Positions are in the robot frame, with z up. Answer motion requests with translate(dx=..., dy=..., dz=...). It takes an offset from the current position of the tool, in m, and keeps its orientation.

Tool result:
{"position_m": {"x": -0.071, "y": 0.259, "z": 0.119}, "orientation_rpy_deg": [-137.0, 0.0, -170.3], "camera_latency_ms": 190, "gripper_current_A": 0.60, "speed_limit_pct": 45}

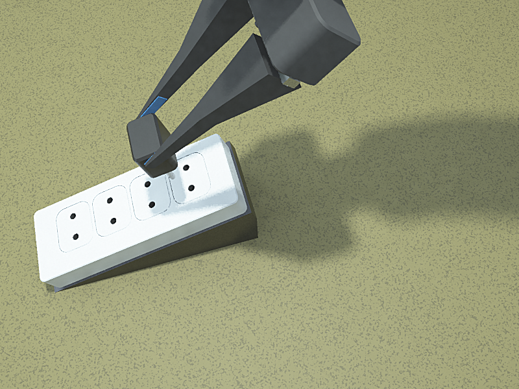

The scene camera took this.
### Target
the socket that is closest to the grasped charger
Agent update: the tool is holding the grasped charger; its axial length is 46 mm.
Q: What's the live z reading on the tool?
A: 0.119
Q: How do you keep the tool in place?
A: translate(dx=0.000, dy=0.000, dz=0.000)
